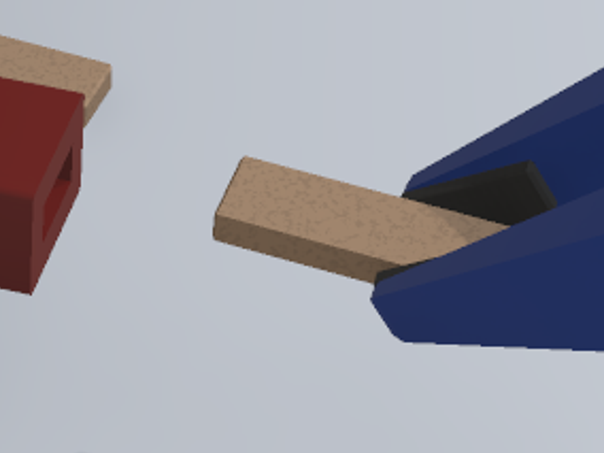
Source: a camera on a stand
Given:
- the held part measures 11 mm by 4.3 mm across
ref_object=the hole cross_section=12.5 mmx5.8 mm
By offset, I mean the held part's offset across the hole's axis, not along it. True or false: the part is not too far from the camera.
False

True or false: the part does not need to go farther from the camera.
True

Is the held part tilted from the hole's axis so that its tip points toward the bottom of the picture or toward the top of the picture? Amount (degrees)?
3.7 degrees up

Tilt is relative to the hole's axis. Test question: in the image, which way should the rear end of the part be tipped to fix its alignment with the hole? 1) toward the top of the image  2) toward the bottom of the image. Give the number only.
1

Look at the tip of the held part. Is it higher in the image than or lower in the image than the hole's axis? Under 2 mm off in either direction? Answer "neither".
Higher

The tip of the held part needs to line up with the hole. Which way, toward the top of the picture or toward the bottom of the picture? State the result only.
Down
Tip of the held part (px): (226, 196)
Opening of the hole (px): (57, 193)
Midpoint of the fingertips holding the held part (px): (399, 259)
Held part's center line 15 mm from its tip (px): (347, 229)
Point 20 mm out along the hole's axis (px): (219, 226)
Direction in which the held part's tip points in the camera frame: [-0.94, -0.26, 0.23]
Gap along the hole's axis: 20 mm
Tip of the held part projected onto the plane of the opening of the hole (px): (68, 164)
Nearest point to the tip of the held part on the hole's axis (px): (217, 225)
